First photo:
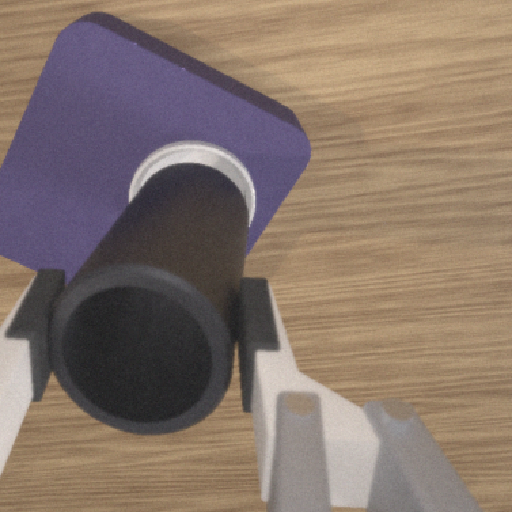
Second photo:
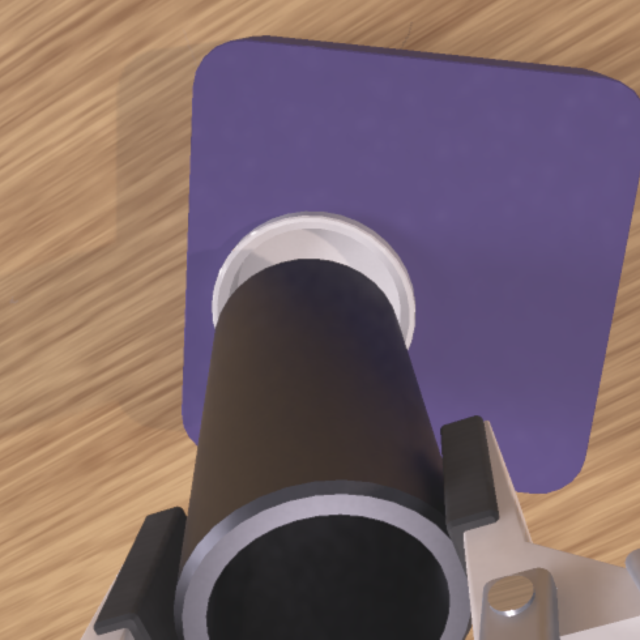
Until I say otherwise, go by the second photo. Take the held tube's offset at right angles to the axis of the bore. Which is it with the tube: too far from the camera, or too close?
Too far from the camera, 1.2 mm.
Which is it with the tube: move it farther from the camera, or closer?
Move it closer to the camera, 1.2 mm.
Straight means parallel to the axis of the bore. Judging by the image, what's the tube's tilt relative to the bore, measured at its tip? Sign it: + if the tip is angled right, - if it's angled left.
-10°
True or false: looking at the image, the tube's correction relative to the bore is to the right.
False
